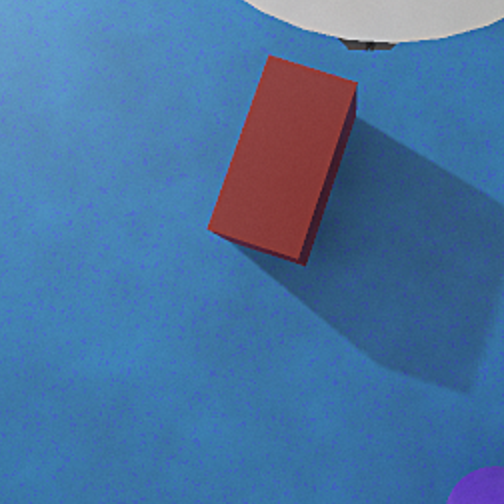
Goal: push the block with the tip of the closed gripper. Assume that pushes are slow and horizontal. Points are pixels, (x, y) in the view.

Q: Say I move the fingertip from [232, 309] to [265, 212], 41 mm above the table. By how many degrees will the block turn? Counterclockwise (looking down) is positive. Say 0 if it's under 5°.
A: 0
